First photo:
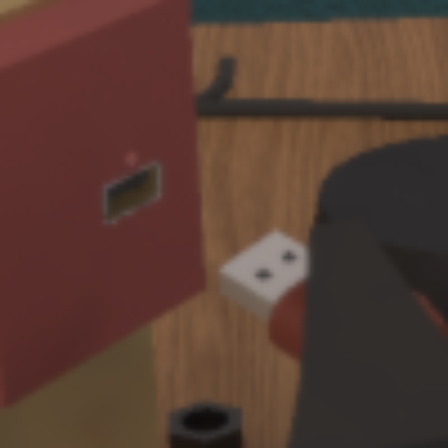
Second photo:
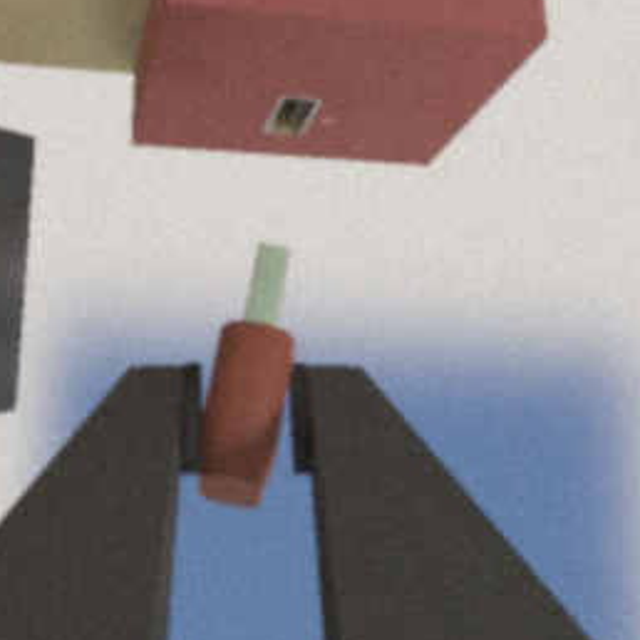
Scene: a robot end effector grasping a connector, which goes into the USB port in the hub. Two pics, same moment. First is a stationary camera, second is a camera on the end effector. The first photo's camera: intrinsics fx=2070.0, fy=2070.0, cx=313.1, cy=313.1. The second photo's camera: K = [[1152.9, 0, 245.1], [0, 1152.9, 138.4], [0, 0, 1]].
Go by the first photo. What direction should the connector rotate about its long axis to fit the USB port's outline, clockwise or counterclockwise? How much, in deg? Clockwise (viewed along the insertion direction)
clockwise, 11°
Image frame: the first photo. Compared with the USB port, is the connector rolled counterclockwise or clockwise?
counterclockwise
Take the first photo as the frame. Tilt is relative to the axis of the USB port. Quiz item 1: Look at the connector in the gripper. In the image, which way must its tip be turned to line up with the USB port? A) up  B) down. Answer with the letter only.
B
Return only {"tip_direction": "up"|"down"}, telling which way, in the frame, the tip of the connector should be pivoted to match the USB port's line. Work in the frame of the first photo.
{"tip_direction": "down"}
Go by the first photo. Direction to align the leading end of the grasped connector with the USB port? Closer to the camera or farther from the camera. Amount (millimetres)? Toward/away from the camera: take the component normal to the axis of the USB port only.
farther, 1.9 mm
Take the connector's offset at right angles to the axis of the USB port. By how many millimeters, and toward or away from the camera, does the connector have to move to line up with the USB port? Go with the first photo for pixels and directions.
1.9 mm away from the camera.
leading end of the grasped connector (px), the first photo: (247, 260)
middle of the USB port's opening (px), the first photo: (132, 192)
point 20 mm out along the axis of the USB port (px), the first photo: (240, 219)
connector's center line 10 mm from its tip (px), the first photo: (298, 291)
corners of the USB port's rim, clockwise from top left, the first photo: (103, 190), (158, 162), (160, 194), (106, 222)
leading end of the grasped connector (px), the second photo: (273, 263)
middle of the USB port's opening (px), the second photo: (291, 116)
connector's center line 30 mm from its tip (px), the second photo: (231, 480)
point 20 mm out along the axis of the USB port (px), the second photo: (293, 244)
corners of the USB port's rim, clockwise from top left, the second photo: (283, 97), (319, 100), (299, 133), (265, 131)
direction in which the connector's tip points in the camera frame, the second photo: [0.19, -0.84, 0.50]
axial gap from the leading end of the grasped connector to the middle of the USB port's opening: 24.2 mm
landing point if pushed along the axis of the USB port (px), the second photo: (272, 102)
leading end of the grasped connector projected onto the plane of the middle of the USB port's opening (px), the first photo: (115, 226)
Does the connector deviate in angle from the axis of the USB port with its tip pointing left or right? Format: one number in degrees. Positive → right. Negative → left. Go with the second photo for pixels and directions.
+11
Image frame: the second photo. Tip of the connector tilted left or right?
Right
